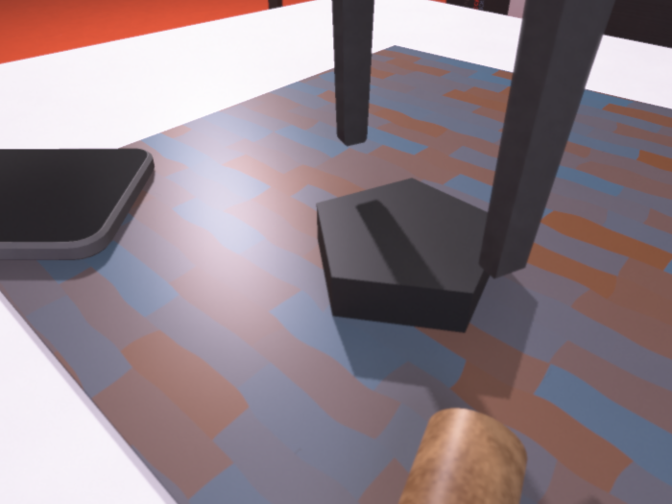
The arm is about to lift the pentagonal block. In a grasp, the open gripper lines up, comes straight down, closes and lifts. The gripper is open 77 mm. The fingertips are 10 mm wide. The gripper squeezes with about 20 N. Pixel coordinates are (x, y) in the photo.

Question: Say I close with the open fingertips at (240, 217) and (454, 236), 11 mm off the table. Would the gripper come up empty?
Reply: Yes.
